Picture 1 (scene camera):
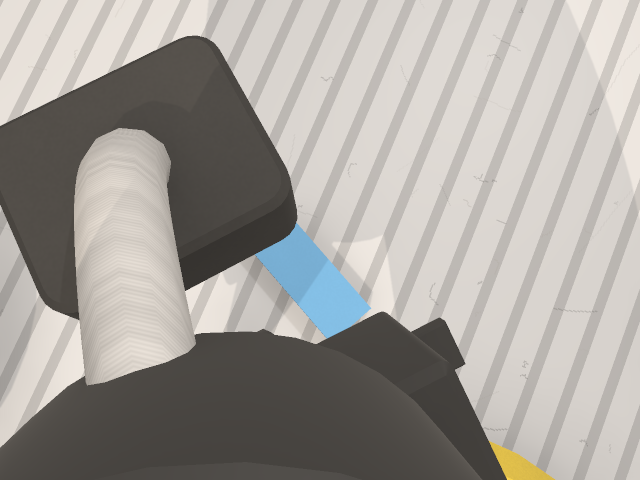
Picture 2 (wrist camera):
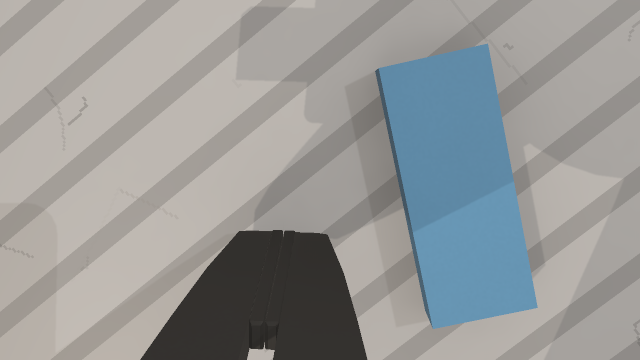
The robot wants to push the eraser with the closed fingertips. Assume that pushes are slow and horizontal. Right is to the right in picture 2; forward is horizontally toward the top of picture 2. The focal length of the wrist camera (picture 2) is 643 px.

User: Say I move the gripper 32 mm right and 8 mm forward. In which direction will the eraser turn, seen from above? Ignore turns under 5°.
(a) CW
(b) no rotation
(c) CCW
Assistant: c

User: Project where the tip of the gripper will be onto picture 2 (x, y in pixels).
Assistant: (442, 205)

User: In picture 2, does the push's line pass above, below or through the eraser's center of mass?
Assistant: Below it
